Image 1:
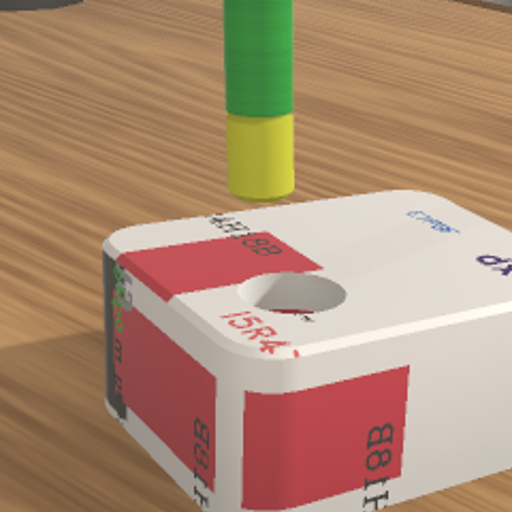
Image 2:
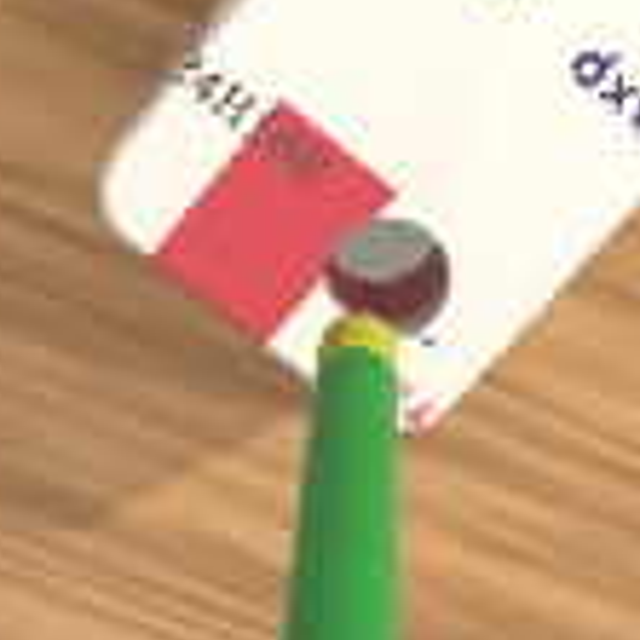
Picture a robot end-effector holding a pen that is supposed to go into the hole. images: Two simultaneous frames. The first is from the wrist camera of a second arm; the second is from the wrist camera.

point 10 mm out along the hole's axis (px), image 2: [390, 305]
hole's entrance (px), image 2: [387, 279]
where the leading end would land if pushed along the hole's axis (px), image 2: [355, 306]
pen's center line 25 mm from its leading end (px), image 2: [352, 431]
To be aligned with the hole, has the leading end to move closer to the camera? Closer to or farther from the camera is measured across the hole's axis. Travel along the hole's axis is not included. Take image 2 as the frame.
yes
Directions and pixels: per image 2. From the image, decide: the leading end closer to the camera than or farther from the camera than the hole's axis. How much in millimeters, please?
3.0 mm farther
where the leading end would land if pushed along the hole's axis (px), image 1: [258, 296]
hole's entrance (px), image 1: [292, 292]
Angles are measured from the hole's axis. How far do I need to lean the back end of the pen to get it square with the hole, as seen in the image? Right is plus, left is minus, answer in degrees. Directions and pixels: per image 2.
3°
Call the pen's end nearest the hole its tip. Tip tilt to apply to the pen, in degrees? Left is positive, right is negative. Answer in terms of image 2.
+3°
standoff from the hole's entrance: 15.0 mm
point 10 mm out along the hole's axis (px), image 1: [294, 226]
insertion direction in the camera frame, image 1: [-0.09, 0.91, 0.40]
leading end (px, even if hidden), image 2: [358, 348]
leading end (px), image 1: [260, 195]
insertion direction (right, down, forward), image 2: [-0.03, -0.41, 0.91]
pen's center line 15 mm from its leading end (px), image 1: [259, 86]
